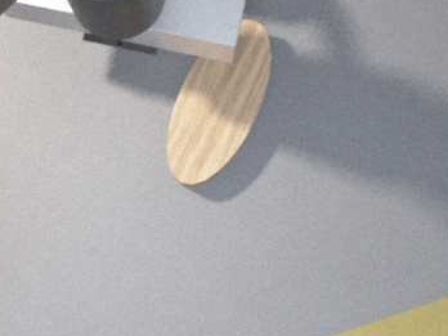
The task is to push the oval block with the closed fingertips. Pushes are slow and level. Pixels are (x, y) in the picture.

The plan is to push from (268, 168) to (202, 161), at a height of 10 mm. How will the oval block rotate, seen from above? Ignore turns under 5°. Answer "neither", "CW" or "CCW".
CW
